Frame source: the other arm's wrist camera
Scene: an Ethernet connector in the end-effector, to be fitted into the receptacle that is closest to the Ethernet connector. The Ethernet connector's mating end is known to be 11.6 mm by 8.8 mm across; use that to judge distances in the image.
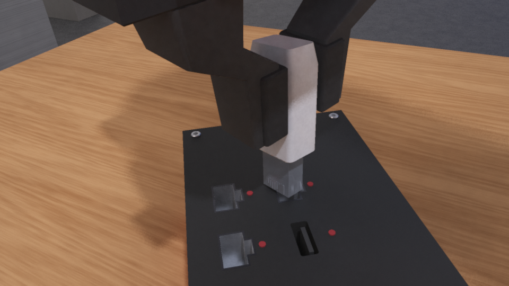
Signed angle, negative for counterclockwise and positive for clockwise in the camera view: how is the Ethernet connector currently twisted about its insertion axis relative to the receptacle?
-33°

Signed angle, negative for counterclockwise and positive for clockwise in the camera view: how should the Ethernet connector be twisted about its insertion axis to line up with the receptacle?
33°

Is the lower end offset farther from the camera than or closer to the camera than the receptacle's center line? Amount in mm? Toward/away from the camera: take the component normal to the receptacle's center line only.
0 mm

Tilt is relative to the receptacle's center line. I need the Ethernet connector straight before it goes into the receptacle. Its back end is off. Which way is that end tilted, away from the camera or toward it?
Away from the camera.

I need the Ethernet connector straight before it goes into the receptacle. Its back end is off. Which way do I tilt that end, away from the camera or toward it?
Toward the camera.

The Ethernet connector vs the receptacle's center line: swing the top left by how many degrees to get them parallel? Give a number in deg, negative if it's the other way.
0

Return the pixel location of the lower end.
(282, 187)

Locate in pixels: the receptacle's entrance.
(285, 188)

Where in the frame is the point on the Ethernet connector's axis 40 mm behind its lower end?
(282, 72)

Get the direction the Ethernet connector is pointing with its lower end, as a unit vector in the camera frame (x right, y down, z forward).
[0.04, 0.88, 0.47]

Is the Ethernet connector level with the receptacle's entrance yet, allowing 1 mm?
Yes

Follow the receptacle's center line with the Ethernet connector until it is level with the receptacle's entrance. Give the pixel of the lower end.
(282, 188)
